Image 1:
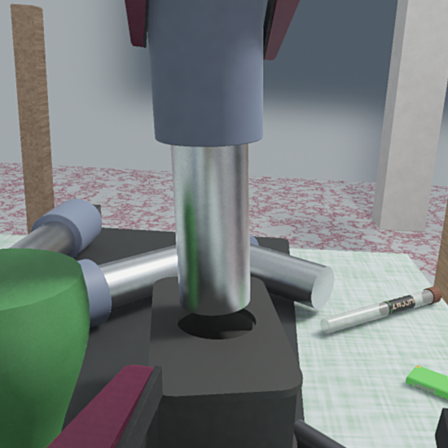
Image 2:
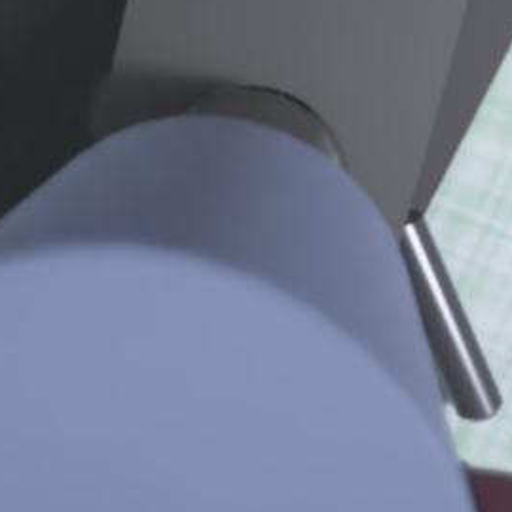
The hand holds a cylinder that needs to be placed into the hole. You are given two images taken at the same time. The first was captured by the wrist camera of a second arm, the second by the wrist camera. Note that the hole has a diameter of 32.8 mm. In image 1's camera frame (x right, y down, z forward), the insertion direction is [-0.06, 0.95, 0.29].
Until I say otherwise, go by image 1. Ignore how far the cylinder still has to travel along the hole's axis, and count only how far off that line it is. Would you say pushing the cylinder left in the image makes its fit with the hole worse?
Yes

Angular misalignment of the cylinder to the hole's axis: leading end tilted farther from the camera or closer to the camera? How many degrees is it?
1 degree farther

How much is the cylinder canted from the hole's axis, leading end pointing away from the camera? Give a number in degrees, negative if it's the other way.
1

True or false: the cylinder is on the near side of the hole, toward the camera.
False

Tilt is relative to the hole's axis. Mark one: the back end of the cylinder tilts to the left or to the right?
left

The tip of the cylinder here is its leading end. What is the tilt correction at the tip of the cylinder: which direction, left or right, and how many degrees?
Left, 3°
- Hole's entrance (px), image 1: [216, 320]
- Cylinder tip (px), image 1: [215, 298]
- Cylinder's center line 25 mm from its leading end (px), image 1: [213, 242]
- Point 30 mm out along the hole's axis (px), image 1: [219, 251]
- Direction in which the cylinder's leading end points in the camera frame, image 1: [0.00, 0.95, 0.32]
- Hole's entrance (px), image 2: [248, 182]
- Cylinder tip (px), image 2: [247, 179]
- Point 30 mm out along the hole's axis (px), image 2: [248, 225]
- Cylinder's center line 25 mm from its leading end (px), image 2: [235, 216]
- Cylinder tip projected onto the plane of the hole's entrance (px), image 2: [247, 169]
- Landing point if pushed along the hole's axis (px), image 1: [214, 317]
